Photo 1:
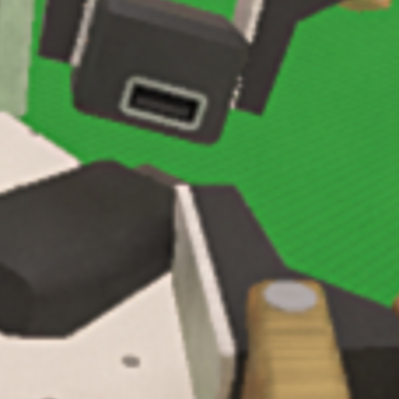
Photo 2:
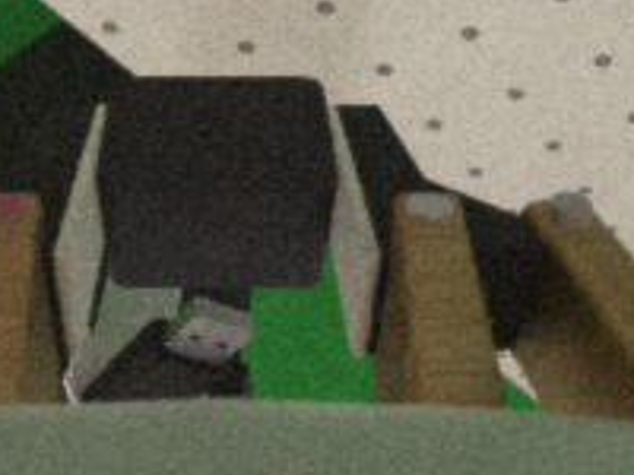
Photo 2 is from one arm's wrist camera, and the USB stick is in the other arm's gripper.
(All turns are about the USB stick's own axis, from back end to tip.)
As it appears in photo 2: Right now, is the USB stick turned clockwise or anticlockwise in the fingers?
Anticlockwise
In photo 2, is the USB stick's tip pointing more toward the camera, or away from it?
Toward
